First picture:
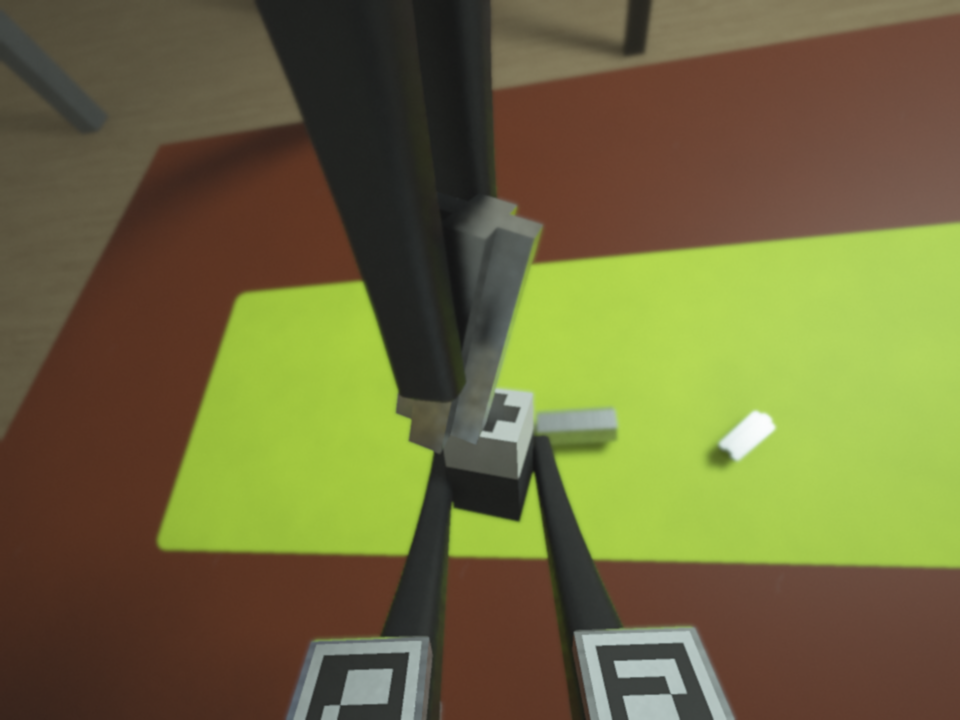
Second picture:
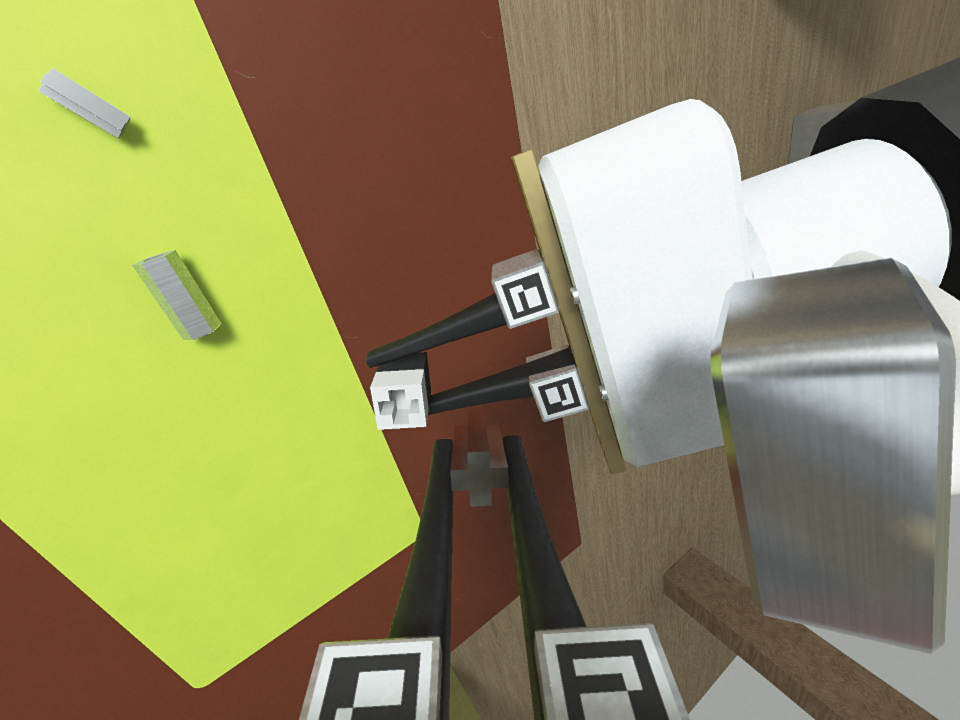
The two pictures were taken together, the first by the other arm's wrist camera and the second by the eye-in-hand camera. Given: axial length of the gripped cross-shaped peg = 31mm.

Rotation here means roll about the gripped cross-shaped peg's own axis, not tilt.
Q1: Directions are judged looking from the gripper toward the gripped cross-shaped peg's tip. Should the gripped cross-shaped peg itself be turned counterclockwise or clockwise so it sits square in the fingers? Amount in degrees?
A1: 0°
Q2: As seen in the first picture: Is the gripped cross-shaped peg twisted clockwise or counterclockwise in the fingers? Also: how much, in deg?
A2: 0°
